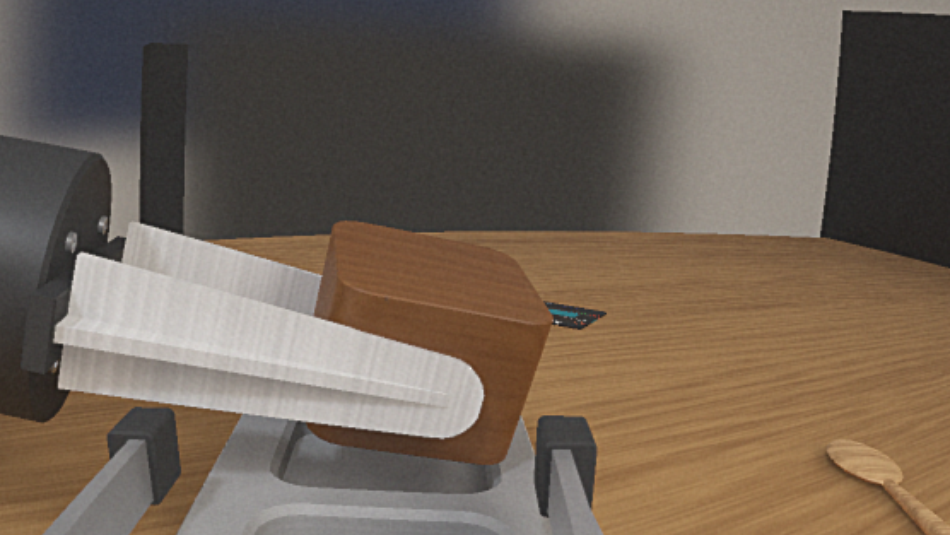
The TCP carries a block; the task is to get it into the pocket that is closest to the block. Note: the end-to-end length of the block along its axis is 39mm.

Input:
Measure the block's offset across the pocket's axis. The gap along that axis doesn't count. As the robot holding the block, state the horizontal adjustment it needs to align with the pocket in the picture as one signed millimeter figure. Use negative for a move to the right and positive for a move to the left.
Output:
+3 mm
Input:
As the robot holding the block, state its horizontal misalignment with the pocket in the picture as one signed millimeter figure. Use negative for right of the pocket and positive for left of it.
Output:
-3 mm
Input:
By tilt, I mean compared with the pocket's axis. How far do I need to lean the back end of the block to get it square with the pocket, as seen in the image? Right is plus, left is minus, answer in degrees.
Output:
-10.8°
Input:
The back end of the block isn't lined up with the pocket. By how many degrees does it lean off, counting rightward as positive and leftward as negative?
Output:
+10.8°
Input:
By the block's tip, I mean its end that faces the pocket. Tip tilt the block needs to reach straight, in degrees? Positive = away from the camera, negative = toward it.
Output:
-9.2°
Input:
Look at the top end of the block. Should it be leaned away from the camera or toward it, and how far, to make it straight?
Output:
Away from the camera, 9.2 degrees
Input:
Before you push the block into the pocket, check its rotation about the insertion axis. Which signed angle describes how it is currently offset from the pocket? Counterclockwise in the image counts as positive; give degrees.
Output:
+8.5°
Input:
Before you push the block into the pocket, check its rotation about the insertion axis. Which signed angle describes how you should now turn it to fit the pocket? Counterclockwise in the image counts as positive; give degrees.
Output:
-8.5°
